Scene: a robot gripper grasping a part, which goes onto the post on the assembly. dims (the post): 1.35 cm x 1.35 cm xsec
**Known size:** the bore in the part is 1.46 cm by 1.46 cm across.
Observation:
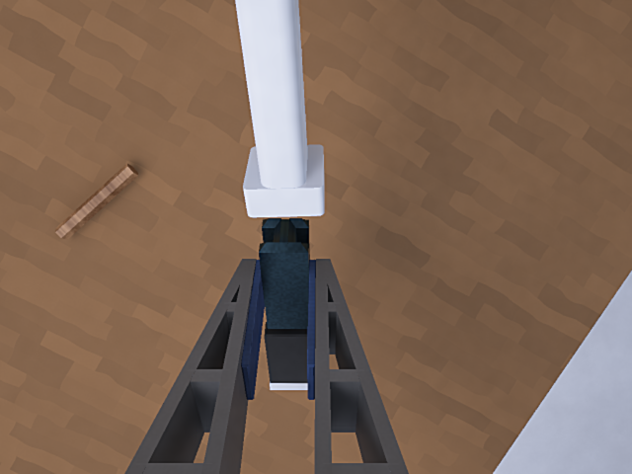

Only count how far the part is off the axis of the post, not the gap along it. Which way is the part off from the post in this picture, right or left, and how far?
Right, 1 mm
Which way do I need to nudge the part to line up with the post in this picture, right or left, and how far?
Left, 1 mm
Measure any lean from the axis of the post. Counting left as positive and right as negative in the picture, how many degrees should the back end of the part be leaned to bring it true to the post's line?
-2°
